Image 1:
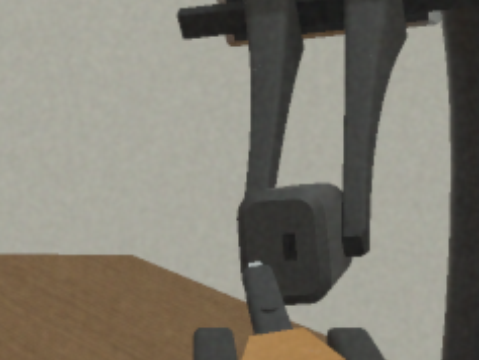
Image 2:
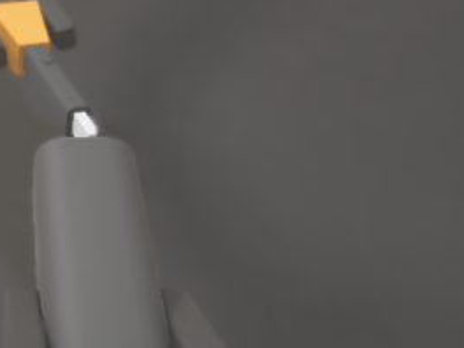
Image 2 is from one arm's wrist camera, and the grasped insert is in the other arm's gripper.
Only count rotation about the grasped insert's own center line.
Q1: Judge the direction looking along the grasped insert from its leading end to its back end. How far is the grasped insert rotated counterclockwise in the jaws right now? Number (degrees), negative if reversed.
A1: -9
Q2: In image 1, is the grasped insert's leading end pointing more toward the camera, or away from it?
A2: Away
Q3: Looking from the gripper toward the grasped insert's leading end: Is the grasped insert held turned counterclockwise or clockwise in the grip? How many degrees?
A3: Counterclockwise, 9°
